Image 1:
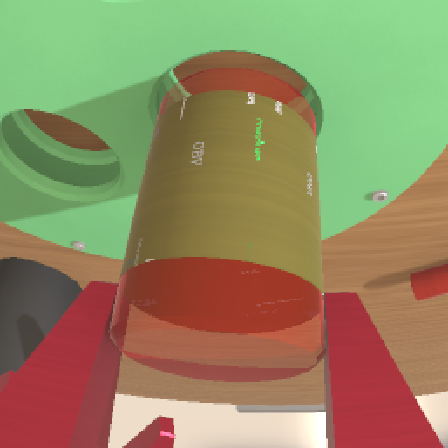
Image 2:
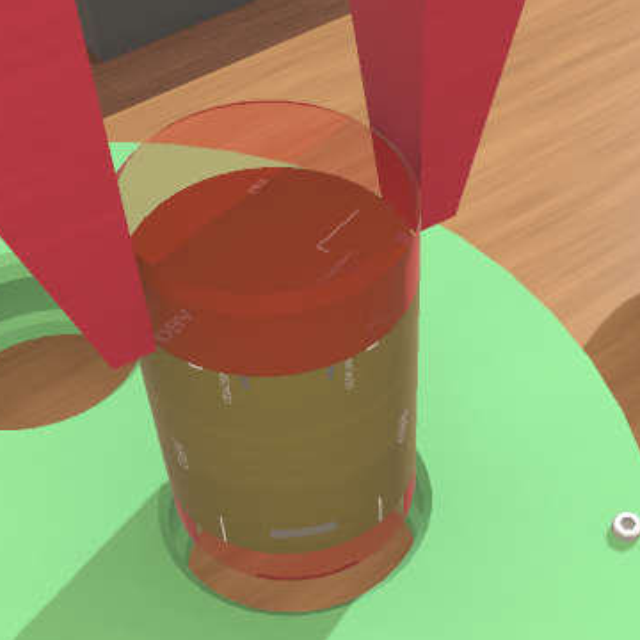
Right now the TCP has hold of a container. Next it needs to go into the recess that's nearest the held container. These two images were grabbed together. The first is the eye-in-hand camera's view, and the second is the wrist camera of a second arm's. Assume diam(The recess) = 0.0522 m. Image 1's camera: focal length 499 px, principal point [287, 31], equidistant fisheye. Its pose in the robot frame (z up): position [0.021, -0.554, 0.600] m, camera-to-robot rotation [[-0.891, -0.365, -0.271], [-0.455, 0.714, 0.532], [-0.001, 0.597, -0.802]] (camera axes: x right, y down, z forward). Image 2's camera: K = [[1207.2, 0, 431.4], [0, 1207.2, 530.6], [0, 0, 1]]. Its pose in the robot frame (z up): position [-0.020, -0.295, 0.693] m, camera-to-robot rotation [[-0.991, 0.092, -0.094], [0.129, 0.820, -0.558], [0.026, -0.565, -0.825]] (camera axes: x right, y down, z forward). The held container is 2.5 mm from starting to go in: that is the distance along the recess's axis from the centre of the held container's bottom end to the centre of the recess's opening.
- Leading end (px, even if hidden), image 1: [237, 121]
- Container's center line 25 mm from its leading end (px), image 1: [230, 186]
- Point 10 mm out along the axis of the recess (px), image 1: [232, 142]
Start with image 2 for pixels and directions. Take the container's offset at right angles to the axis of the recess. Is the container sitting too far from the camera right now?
Yes
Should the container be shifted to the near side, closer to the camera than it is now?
Yes
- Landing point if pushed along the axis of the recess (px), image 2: [296, 492]
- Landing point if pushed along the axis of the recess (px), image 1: [237, 116]
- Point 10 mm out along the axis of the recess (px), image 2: [292, 468]
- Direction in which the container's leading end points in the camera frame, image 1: [0.00, -0.60, 0.80]
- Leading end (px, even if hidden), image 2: [295, 484]
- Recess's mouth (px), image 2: [295, 497]
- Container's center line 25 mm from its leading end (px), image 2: [286, 405]
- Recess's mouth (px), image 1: [235, 118]
